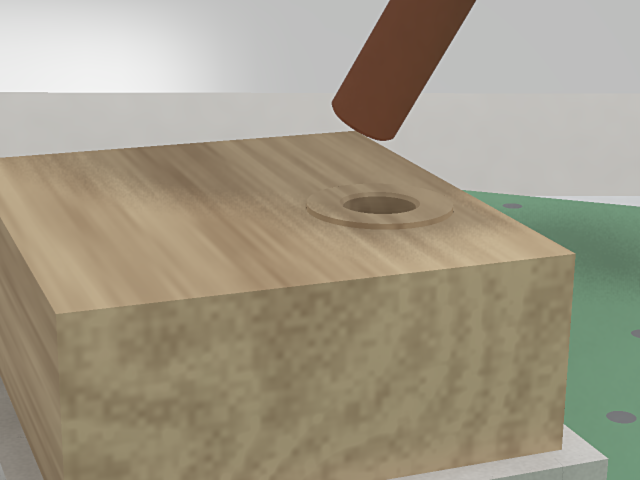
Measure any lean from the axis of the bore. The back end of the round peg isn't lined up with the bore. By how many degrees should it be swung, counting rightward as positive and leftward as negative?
-28°

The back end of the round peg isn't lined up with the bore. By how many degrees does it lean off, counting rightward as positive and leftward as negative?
+28°

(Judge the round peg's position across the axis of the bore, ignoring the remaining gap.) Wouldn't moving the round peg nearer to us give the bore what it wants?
No

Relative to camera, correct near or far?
Far

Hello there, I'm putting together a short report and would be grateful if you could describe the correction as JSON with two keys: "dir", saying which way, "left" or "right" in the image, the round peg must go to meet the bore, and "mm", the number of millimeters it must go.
{"dir": "right", "mm": 3.8}

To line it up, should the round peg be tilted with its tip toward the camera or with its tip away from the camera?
Tilt it 6° with its tip toward the camera.
